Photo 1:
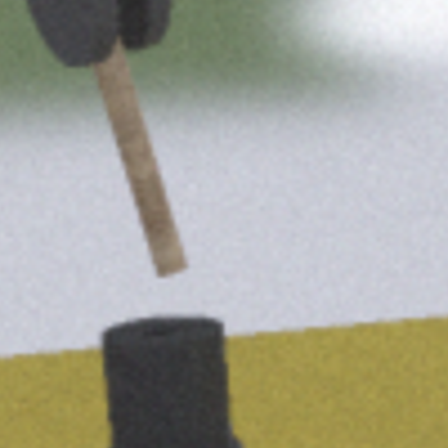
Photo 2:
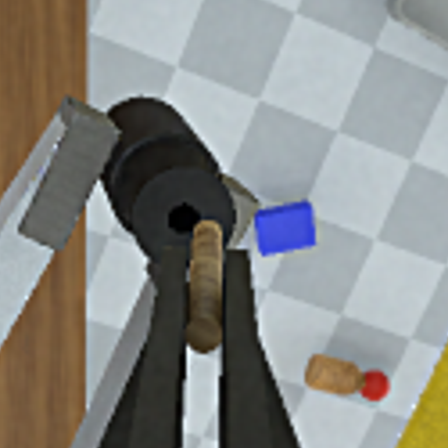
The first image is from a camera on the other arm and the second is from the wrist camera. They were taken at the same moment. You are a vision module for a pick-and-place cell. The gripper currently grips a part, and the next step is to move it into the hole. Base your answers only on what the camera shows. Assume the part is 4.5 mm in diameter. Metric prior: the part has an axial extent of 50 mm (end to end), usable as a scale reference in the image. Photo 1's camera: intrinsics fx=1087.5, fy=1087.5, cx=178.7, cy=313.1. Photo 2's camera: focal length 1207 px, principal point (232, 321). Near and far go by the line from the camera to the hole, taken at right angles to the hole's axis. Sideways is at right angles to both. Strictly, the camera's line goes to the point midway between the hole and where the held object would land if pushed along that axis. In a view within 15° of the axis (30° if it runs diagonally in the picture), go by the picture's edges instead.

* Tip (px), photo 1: (172, 271)
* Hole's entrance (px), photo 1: (162, 330)
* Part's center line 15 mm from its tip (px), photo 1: (140, 166)
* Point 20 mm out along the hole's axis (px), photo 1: (149, 185)
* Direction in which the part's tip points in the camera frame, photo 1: [0.28, 0.92, 0.26]
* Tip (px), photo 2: (207, 234)
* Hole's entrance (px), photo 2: (184, 219)
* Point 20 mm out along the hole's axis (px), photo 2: (207, 258)
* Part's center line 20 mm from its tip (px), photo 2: (206, 268)
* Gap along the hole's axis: 8 mm
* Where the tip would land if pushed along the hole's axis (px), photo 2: (198, 219)
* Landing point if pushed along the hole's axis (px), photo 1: (177, 327)

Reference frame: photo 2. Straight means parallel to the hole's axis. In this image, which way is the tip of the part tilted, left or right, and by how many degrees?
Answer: Right, 8 degrees

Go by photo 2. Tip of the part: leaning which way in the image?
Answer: Right

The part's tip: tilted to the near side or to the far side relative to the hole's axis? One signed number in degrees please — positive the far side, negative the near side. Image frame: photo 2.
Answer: 9

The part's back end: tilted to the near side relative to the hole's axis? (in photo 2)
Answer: Yes

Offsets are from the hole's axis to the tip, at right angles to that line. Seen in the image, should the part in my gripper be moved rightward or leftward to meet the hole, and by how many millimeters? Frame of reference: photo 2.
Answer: Leftward, 2 mm

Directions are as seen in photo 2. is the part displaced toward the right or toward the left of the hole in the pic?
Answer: toward the right

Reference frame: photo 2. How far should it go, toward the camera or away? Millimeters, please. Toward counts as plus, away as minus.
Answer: +1 mm

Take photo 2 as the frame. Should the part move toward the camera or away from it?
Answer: toward

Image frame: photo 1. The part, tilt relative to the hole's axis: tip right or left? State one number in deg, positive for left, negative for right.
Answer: -12

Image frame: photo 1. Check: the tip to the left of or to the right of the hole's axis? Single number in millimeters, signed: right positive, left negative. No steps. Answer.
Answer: 2

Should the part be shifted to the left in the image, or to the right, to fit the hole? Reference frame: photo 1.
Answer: It should be shifted to the left.
